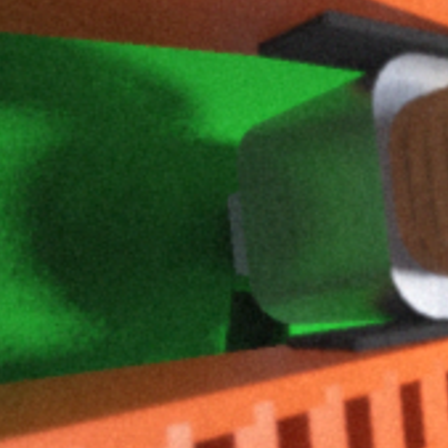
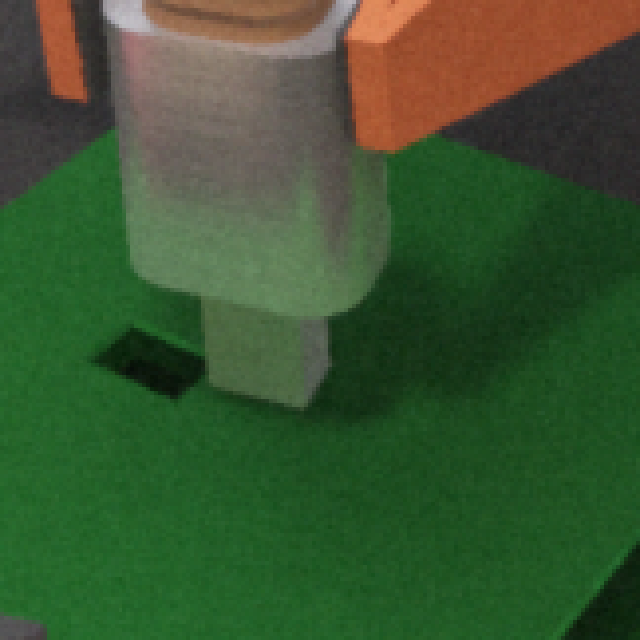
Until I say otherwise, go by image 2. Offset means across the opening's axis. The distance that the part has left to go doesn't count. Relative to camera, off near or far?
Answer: Near

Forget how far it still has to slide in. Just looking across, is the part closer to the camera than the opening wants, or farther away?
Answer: closer

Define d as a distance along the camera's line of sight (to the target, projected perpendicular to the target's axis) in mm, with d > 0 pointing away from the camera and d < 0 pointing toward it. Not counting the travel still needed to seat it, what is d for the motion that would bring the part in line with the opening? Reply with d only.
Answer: 6

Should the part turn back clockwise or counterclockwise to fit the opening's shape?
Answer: clockwise

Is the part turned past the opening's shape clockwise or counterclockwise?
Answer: counterclockwise

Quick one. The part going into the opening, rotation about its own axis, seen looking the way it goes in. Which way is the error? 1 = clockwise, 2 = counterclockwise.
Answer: 2

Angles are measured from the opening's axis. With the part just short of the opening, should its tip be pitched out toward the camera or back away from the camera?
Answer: Out toward the camera

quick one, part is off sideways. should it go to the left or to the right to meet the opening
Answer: to the left

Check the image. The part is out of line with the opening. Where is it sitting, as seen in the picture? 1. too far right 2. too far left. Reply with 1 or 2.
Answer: 1
